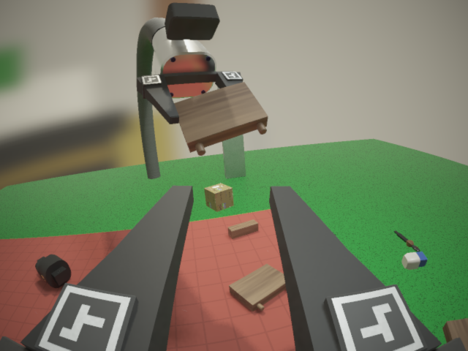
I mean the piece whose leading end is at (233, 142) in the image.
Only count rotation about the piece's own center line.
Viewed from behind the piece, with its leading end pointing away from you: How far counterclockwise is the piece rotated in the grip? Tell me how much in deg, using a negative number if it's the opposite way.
-16
